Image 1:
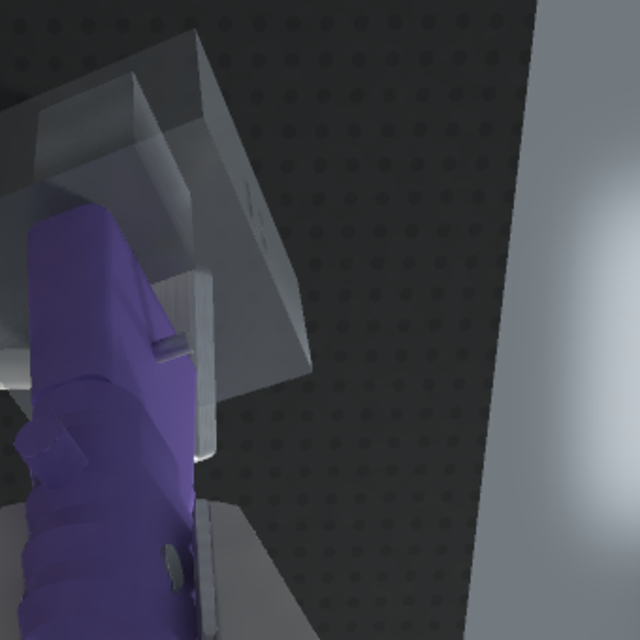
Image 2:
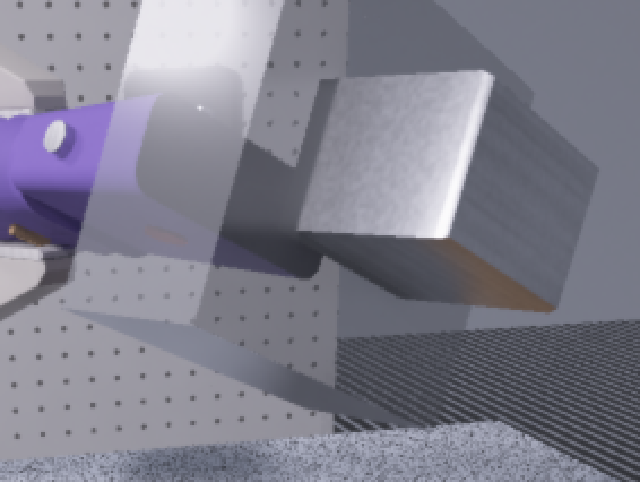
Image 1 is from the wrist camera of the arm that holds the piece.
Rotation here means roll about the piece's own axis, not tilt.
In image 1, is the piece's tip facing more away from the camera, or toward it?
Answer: away
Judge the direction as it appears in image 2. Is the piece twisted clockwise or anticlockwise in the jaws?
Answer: clockwise
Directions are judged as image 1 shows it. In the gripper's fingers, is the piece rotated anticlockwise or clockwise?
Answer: anticlockwise
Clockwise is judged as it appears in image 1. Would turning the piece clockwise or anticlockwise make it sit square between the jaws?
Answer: clockwise
